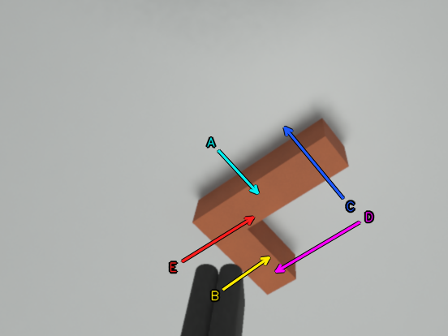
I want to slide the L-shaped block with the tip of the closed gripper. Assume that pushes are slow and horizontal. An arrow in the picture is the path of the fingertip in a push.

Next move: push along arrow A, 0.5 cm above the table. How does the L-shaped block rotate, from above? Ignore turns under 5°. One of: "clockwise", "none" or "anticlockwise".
none
